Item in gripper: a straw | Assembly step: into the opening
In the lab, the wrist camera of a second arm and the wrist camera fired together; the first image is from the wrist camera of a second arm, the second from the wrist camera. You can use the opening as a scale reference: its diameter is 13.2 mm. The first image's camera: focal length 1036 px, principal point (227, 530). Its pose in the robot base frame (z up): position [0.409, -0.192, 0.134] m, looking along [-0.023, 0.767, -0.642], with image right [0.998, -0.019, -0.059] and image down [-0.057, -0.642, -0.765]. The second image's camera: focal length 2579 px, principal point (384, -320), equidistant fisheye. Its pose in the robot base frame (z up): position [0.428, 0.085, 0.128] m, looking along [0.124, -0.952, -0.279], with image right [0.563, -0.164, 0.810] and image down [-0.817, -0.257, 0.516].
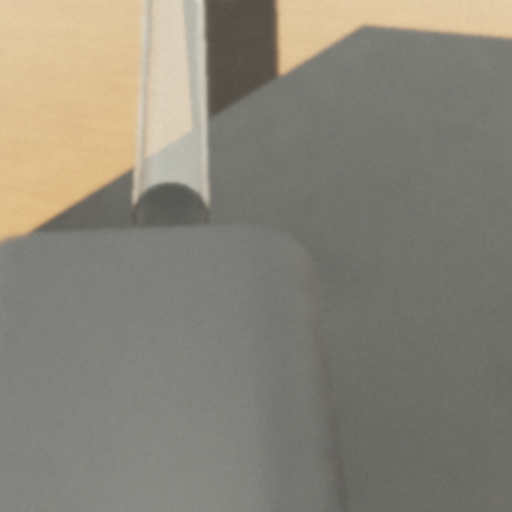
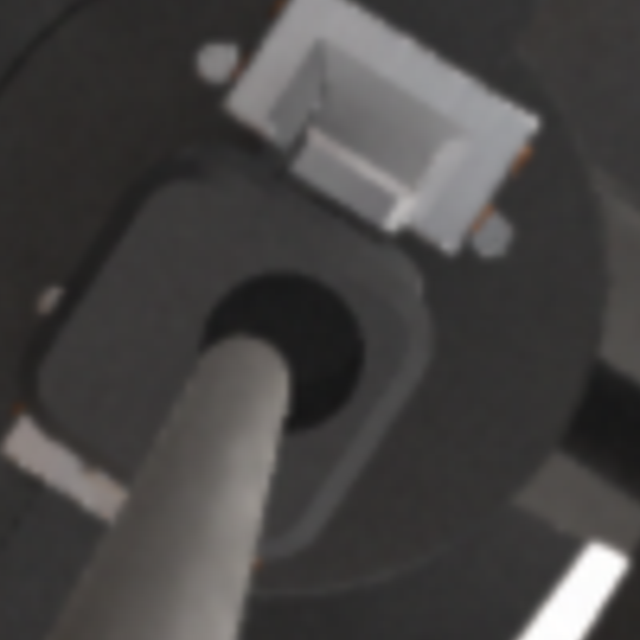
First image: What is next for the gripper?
It's lined up and straight, so slide it straight in.
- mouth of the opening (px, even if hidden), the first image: (188, 323)
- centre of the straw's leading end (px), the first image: (171, 215)
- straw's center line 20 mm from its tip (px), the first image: (172, 100)
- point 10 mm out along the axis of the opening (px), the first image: (187, 246)
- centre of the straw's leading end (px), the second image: (241, 384)
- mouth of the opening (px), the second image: (282, 352)
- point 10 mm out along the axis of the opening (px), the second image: (277, 367)
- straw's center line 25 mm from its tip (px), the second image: (222, 432)
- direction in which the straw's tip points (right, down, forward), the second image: [-0.01, 0.15, 0.99]
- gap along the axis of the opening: 17 mm
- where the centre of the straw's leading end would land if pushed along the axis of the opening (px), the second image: (251, 357)
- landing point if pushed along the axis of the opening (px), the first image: (170, 341)
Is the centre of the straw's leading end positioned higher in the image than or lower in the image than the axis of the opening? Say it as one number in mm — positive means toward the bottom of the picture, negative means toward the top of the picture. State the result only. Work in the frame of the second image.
0
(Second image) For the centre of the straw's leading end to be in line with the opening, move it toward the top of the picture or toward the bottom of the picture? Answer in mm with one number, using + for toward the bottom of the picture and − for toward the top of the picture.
0
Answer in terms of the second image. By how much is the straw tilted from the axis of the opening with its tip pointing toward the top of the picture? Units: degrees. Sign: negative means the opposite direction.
0
